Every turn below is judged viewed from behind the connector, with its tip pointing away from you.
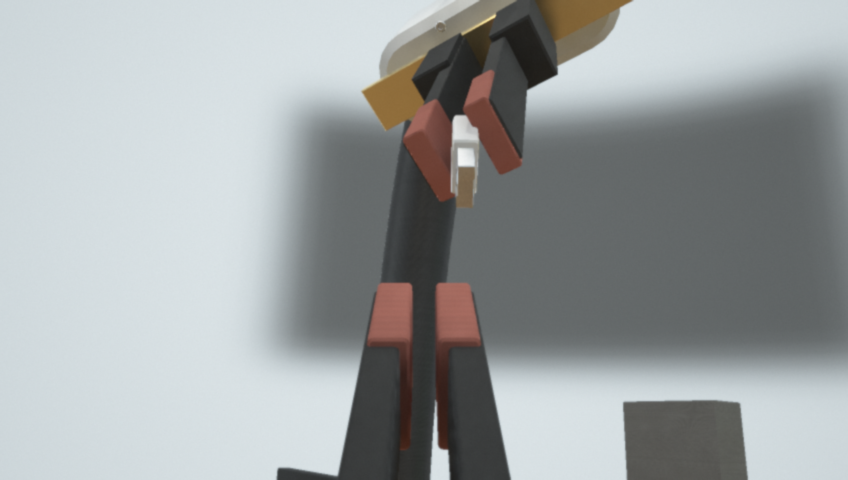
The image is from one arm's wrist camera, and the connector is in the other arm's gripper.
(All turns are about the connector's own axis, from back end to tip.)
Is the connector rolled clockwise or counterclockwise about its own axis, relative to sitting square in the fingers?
counterclockwise

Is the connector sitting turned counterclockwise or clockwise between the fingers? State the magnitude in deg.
counterclockwise, 32°
